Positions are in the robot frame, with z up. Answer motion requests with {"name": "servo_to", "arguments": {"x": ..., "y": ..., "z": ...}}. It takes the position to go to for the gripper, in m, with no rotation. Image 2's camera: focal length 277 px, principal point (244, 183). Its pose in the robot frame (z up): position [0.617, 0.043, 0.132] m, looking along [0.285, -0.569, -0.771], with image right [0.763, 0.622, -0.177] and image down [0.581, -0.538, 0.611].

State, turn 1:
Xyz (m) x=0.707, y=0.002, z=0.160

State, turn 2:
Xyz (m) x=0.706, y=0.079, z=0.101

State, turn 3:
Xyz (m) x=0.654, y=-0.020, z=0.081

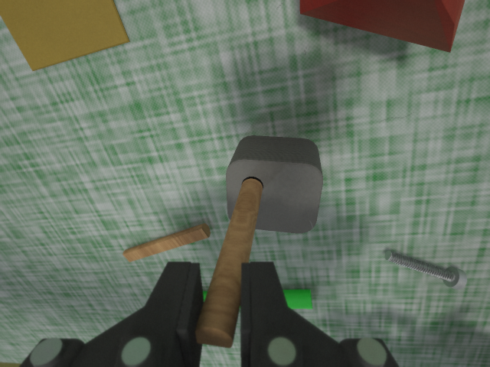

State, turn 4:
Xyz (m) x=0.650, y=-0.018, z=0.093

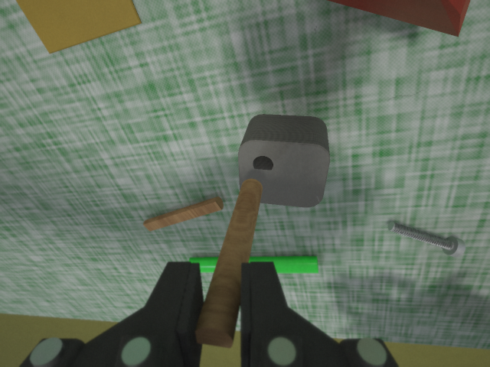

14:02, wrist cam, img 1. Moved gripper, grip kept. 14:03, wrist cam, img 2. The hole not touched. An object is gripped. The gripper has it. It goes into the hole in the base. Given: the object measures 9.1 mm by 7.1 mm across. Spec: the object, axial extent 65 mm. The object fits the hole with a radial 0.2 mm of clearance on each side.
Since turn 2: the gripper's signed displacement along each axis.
x=-0.056, y=-0.097, z=-0.008
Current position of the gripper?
x=0.650, y=-0.018, z=0.093
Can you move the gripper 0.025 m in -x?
{"name": "servo_to", "arguments": {"x": 0.625, "y": -0.018, "z": 0.093}}
